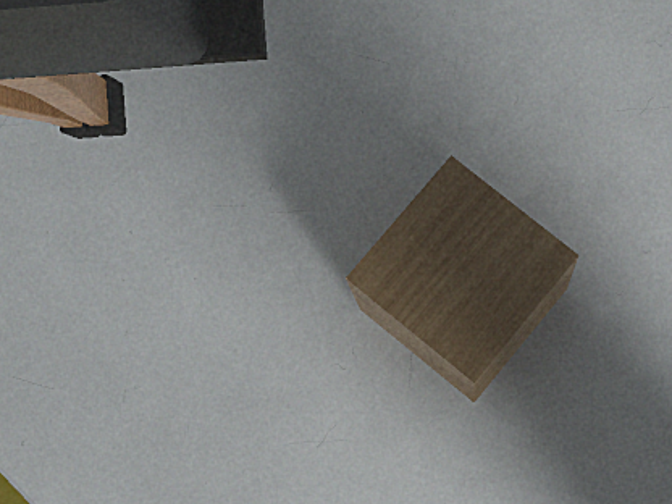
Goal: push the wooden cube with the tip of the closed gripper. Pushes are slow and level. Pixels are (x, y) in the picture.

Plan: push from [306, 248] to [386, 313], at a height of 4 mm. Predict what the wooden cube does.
It slides, and turns counterclockwise by about 30° (seen from above).

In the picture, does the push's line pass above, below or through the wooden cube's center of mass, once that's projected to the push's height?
Below it

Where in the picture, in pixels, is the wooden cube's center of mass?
[463, 284]
